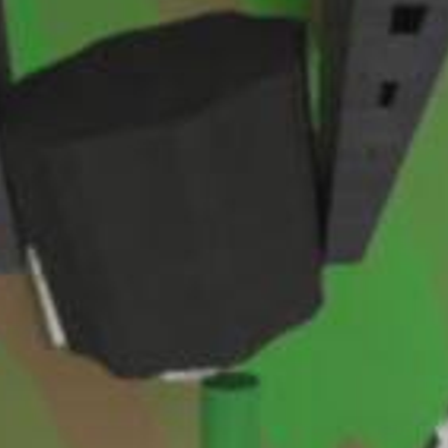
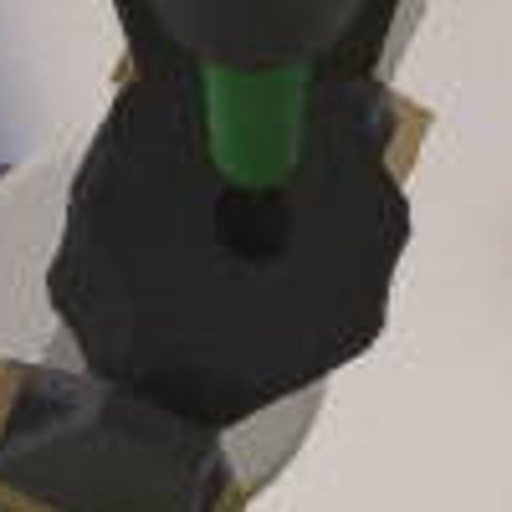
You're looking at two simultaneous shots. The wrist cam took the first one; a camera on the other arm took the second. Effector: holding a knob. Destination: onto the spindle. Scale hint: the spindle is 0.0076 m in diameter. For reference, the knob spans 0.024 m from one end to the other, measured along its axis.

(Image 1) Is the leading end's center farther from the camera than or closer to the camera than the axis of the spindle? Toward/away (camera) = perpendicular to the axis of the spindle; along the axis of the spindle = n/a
Farther
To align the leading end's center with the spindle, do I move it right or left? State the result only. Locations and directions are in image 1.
Right
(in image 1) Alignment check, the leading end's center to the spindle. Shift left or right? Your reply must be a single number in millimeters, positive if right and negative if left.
4.1
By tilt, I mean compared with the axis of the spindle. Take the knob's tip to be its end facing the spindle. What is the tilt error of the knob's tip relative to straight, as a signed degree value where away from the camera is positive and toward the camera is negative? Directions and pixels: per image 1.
+14°
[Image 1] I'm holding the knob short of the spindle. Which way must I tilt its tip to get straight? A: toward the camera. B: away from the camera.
A
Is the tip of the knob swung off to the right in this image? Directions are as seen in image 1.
Yes.
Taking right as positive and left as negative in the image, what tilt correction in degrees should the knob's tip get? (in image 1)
-10°
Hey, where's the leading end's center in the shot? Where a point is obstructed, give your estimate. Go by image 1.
(195, 304)
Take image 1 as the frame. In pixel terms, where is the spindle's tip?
(230, 380)
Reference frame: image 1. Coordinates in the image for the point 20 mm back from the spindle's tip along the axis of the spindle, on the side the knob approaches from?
(229, 193)
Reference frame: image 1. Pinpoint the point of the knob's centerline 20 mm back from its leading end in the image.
(153, 113)
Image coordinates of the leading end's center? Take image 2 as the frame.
(254, 219)
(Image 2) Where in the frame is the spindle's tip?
(256, 142)
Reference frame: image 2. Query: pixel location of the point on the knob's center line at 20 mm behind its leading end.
(200, 275)
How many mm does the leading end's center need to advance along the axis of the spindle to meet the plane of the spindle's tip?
8.5 mm
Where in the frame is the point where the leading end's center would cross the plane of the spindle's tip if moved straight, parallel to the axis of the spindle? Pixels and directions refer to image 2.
(253, 196)
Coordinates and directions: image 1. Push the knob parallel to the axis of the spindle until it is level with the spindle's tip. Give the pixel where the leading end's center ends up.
(196, 377)
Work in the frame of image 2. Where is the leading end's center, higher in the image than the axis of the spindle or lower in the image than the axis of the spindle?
Lower
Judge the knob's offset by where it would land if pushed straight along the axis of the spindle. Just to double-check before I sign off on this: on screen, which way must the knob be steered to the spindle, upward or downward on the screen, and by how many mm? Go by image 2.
Upward, 4.4 mm
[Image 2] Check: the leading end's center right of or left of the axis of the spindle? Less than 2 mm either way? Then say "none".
none
